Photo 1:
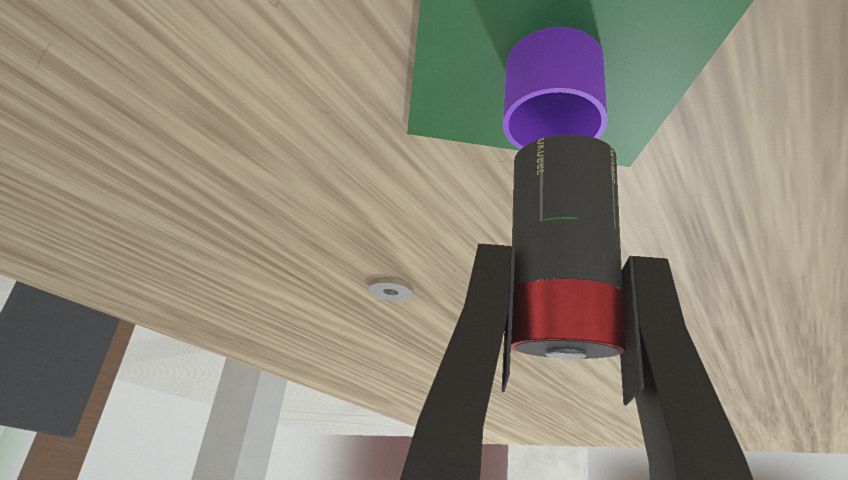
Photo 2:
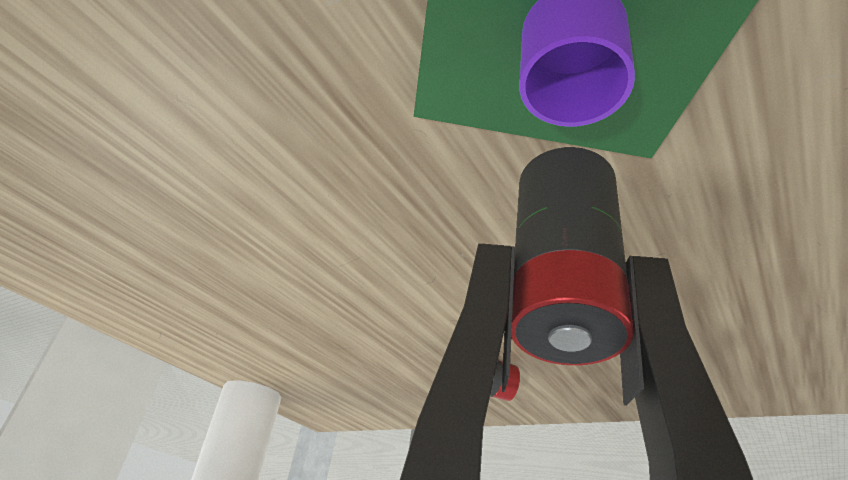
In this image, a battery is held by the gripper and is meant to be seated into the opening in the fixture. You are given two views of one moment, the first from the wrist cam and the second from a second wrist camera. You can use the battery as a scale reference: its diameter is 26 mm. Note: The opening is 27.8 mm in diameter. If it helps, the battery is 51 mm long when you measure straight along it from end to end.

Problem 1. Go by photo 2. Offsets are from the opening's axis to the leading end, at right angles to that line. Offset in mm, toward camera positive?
-14.0 mm

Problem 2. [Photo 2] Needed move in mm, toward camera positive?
14.0 mm

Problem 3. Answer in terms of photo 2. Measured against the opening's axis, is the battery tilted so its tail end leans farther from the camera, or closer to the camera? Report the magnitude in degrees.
8 degrees closer

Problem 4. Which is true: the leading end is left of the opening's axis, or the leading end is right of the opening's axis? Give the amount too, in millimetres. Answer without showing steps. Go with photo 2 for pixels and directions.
3.1 mm left

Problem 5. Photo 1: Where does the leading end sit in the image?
(564, 159)

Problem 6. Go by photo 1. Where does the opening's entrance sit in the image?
(554, 124)

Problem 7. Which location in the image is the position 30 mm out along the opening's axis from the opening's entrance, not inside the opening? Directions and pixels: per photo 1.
(554, 207)

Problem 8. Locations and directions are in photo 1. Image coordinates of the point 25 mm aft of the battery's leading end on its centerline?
(564, 249)

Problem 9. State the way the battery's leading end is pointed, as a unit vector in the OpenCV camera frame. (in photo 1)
[0.08, -0.94, 0.34]

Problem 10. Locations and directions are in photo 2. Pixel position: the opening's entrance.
(575, 85)

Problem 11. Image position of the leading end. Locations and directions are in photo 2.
(566, 183)

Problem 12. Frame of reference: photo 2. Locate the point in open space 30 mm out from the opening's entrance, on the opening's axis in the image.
(578, 163)

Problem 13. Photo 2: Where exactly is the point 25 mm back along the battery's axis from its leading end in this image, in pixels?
(568, 250)

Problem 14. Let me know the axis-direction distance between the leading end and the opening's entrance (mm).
24.2

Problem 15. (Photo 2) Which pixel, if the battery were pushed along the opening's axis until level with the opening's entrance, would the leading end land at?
(565, 123)

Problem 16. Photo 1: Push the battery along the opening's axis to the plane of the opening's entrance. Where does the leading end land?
(563, 91)
